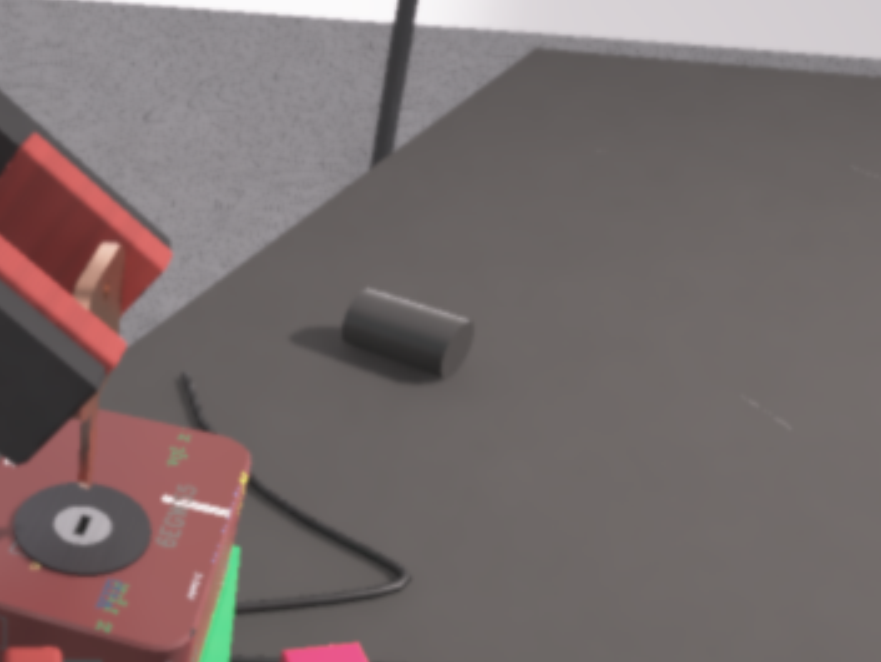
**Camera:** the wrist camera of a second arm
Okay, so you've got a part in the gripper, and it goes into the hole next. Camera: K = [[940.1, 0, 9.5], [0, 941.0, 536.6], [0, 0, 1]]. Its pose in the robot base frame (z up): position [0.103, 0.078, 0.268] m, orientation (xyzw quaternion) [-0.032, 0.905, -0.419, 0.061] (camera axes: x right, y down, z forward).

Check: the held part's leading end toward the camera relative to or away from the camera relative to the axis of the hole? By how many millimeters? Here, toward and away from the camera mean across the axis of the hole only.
0.6 mm away
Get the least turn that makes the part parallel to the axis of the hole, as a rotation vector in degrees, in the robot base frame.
[0, 0, 0]
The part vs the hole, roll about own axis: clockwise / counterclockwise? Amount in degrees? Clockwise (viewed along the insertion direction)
Can't tell exactly from this view: probably between 24° clockwise and 6° counterclockwise. I'd look again from closer, or from another side.
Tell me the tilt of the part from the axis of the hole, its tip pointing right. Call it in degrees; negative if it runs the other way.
0
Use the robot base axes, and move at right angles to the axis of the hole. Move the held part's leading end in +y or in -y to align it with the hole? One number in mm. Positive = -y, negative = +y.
-0.6
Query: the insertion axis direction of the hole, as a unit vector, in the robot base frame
[0.09, -0.02, -1.00]
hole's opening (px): [82, 525]
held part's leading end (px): [86, 484]
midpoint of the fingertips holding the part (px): [103, 350]
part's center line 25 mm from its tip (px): [92, 385]
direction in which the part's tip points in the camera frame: [0.01, 0.74, 0.67]
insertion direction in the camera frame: [0.00, 0.74, 0.67]
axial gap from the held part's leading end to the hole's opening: 10.9 mm
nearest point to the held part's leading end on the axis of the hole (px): [85, 486]
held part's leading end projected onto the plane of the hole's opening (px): [83, 523]
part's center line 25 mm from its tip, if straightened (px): [93, 385]
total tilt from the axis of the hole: 1°
